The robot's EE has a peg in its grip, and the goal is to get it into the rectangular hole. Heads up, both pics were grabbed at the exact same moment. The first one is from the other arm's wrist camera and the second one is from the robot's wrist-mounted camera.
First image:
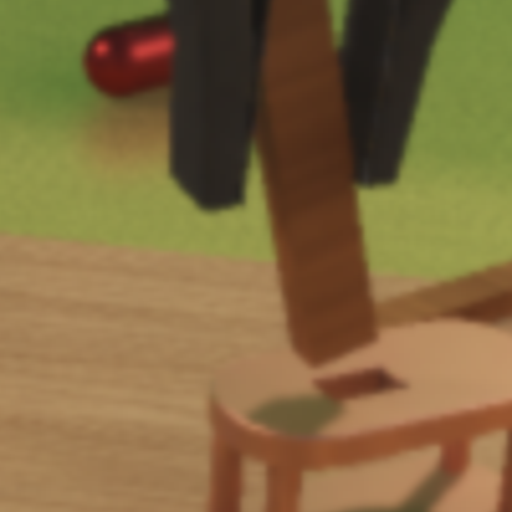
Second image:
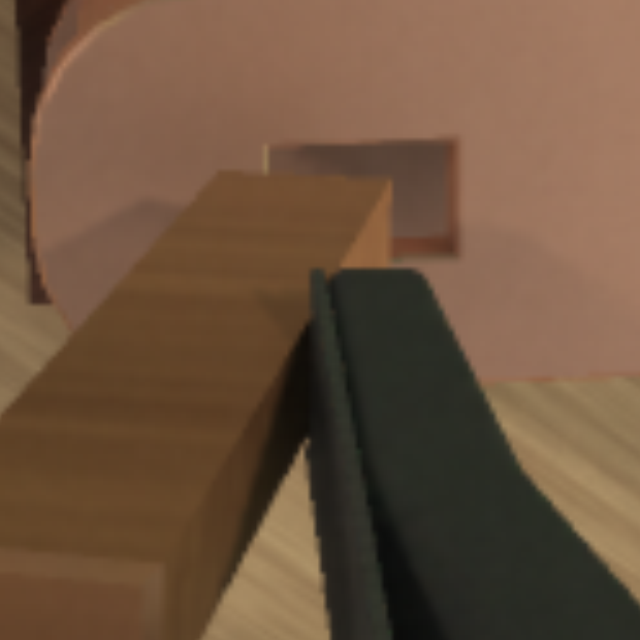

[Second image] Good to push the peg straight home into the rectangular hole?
Not yet. Swing the peg's rear end 14° to the right, pivoting on its tip. Shift the peg 0.004 m to the right. Then guide it straight in.
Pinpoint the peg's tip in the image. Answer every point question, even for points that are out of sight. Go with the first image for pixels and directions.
(335, 349)
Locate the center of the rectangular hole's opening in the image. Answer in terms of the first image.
(358, 382)
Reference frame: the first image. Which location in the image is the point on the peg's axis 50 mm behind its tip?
(283, 22)
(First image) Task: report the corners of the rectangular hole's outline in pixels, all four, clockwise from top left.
(308, 379), (380, 364), (408, 386), (335, 401)
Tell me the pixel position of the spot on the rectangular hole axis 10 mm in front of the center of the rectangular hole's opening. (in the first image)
(364, 319)
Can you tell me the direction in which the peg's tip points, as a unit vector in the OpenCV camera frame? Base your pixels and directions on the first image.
[0.16, 0.75, 0.64]
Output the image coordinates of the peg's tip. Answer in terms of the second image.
(306, 219)
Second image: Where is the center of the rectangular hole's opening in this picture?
(362, 202)
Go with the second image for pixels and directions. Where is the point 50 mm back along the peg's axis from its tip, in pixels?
(99, 518)
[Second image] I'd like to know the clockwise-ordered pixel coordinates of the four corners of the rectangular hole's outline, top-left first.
(266, 147), (456, 141), (456, 255), (268, 262)
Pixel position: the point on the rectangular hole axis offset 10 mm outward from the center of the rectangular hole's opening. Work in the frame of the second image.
(378, 242)
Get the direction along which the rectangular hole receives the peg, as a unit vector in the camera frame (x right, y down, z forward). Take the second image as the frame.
[0.02, -0.21, 0.98]
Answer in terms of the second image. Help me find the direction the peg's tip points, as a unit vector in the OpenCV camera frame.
[0.26, -0.22, 0.94]
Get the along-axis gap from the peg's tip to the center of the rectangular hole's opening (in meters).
0.006 m
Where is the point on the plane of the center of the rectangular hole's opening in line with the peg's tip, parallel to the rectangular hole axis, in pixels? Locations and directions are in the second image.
(299, 197)
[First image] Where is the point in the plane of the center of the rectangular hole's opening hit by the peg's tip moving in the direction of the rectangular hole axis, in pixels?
(332, 386)
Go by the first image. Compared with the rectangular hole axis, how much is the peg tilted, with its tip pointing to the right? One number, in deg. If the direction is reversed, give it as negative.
12
